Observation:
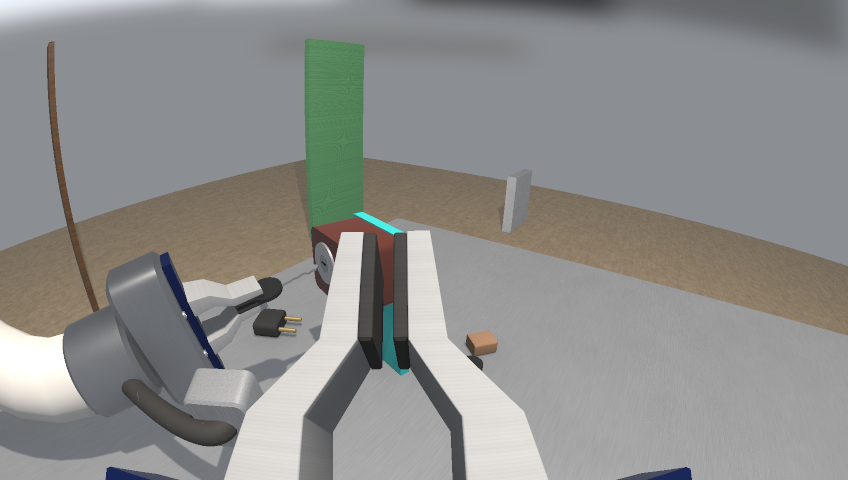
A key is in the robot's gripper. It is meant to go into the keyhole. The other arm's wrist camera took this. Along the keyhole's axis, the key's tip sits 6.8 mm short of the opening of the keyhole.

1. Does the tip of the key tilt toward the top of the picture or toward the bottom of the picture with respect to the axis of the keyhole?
Up
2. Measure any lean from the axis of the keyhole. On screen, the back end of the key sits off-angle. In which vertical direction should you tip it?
Up
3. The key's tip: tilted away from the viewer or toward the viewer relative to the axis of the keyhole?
Toward
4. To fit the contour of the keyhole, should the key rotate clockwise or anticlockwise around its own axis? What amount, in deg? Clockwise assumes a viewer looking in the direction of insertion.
Hard to tell from this view: probably between 1° clockwise and 45° anticlockwise. I'd look again from closer, or from another side.
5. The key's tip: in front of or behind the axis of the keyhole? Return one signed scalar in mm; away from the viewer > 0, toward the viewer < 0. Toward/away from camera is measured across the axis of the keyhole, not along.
-4
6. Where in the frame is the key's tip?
[317, 266]
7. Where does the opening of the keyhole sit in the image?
[323, 263]
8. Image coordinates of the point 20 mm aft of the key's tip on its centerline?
[292, 277]
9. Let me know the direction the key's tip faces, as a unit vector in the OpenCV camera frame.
[0.78, -0.37, 0.51]
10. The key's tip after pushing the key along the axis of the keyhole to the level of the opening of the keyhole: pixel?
[326, 263]
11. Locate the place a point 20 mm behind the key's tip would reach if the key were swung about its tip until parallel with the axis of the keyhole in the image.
[291, 273]
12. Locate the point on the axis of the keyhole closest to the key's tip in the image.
[315, 266]
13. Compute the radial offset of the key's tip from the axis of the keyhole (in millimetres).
5
